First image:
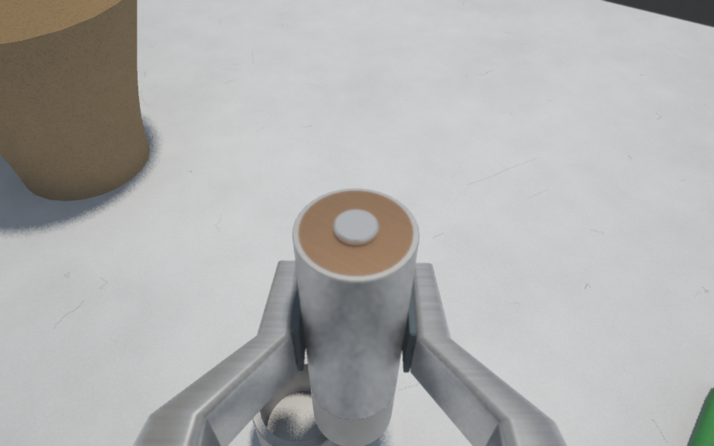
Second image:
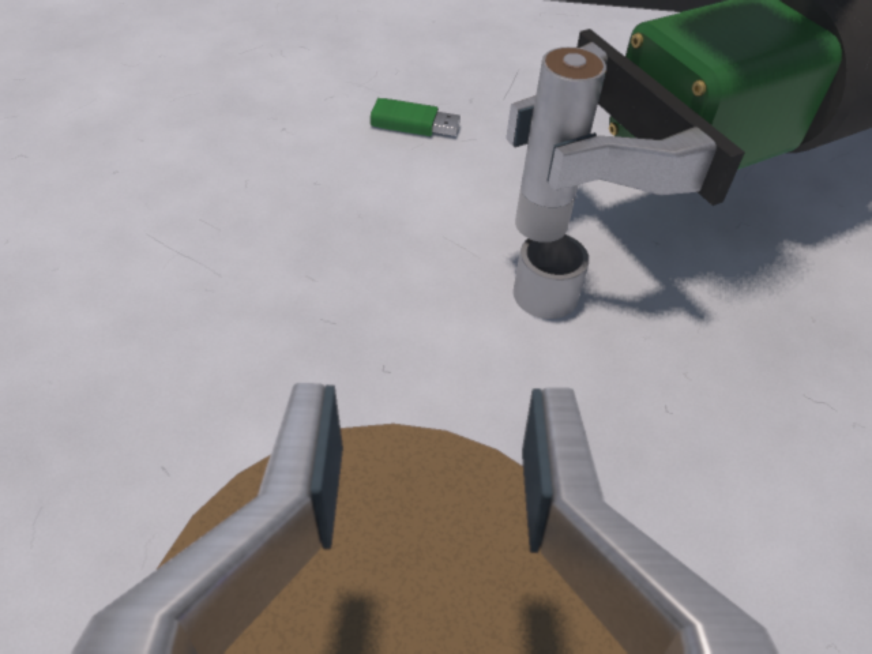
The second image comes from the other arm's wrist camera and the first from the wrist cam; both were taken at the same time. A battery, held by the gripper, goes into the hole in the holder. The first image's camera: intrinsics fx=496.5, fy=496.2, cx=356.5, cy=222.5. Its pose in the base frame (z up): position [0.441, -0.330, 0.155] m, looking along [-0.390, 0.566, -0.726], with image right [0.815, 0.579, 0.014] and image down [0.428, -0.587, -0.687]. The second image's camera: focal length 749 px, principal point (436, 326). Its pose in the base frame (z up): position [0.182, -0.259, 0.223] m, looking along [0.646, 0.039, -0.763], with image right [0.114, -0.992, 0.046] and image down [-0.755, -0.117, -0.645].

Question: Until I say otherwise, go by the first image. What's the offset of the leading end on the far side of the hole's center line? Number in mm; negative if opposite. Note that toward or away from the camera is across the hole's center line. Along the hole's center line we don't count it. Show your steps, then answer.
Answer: The first image: leading end at (352, 407), hole at (299, 400)
The second image: leading end at (541, 224), hole at (554, 254)
Let g be the gap along the axis, d the offset away from the first image's camera, and s the offset to the right in the first image
s ≈ 14.1 mm
In the first image it looks -4.5 mm out along the axis: 0.41 g + 0.91 d - 0.11 s = -4.5
In the second image it looks 10.4 mm out along the axis: 0.73 g - 0.52 d + 0.44 s = 10.4
Solving: g = 2.6 mm, d = -4.4 mm
Final answer: -4.4
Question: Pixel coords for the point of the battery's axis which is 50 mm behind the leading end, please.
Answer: (354, 299)
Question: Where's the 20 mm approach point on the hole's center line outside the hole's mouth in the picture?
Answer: (294, 365)
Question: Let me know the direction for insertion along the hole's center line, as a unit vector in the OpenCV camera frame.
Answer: [-0.01, 0.69, 0.73]
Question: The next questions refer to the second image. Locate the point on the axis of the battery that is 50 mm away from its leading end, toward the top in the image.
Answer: (563, 115)
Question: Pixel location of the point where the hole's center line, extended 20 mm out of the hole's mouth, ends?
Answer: (564, 215)
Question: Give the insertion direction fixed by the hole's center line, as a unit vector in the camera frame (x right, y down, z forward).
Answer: [-0.05, 0.65, 0.76]
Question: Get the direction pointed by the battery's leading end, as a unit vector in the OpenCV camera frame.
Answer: [-0.05, 0.65, 0.76]
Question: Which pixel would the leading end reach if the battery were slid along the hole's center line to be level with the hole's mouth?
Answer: (540, 229)
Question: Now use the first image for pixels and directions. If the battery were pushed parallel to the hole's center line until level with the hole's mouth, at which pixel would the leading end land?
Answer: (352, 411)
